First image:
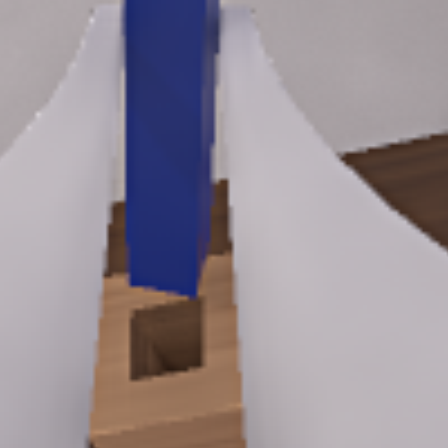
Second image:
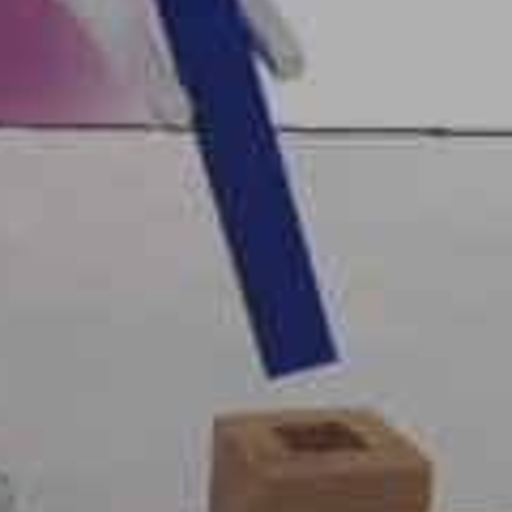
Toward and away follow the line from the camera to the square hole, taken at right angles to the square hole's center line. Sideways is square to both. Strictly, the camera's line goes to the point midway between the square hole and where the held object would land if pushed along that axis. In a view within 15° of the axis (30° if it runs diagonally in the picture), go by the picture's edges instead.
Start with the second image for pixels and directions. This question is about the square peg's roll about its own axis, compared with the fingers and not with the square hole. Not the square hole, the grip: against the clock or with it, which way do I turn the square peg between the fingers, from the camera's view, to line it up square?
against
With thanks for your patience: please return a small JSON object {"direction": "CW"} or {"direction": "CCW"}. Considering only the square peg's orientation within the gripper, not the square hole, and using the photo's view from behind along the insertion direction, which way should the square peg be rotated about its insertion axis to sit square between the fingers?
{"direction": "CCW"}
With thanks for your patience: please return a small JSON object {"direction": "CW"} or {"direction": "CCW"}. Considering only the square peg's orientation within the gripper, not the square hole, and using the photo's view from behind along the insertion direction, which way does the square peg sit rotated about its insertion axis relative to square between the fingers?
{"direction": "CW"}
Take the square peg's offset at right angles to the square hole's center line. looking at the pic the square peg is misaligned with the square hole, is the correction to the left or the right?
to the right
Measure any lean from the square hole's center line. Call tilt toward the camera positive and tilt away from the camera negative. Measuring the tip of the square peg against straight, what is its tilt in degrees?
-7.6°
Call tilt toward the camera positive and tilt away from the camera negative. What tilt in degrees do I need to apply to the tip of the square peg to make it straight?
+7.6°
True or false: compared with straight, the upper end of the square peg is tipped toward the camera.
True
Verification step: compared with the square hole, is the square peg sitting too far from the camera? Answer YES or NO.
NO
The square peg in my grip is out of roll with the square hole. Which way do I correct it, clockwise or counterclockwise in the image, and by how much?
Counterclockwise, by 12.1°.
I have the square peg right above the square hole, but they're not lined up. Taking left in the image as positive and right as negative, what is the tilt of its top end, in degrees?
17.1°
